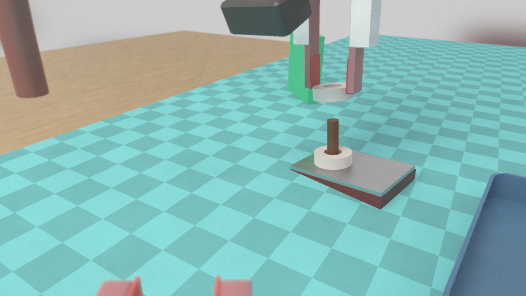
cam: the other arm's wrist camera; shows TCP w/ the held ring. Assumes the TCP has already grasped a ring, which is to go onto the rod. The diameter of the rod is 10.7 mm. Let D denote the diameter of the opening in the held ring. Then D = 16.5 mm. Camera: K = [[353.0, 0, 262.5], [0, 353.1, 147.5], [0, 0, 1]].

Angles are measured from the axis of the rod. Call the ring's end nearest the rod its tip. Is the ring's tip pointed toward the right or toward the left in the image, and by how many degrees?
Toward the right, 3°

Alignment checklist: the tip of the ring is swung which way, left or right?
right
